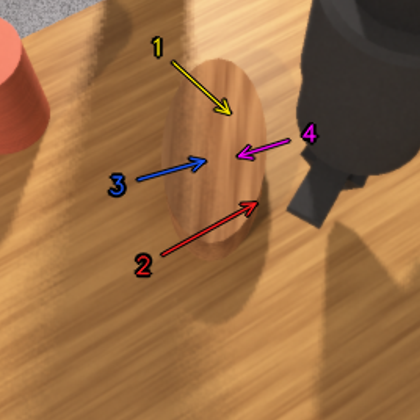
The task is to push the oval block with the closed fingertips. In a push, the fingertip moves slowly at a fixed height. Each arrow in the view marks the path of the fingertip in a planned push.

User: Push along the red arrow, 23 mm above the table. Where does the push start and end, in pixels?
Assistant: From (162, 254) to (255, 203)

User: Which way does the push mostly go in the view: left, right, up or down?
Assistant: right

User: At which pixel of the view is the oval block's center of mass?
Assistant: (214, 157)

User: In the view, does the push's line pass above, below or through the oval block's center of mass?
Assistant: Below it

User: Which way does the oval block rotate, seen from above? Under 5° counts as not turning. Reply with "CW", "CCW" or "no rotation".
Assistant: CCW
